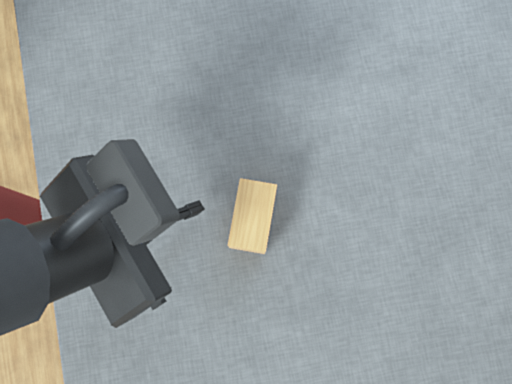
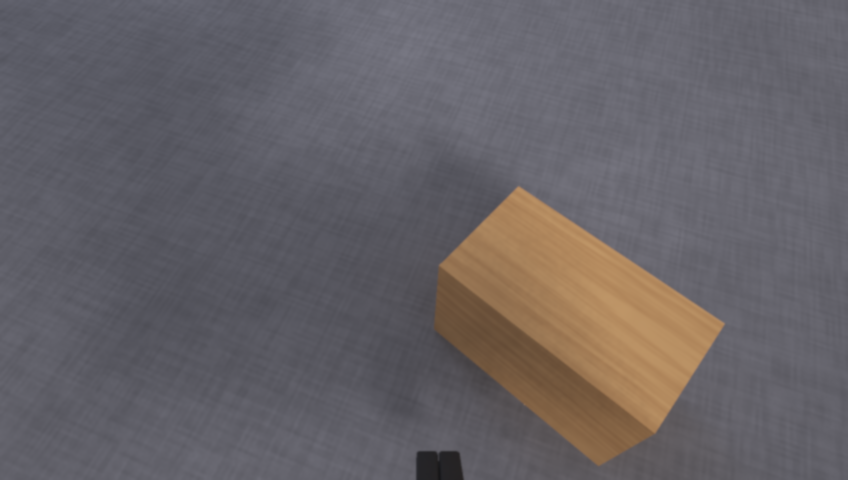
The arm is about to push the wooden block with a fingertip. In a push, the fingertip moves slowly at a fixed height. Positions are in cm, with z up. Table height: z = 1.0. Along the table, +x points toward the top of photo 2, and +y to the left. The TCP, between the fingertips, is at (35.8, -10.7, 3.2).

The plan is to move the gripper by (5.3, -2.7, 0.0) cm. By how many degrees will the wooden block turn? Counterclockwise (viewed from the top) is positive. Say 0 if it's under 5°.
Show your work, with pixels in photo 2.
The push goes from (437, 474) to (523, 291).
In photo 2, it goes mostly up.
The center of mass is at (558, 326).
The push's line passes left of the center of mass.
Pushing up, left of the center of mass, turns it clockwise.
Answer: -37

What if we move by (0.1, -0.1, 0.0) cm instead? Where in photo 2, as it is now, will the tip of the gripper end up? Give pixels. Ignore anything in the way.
(443, 471)

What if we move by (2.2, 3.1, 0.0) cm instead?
(326, 390)
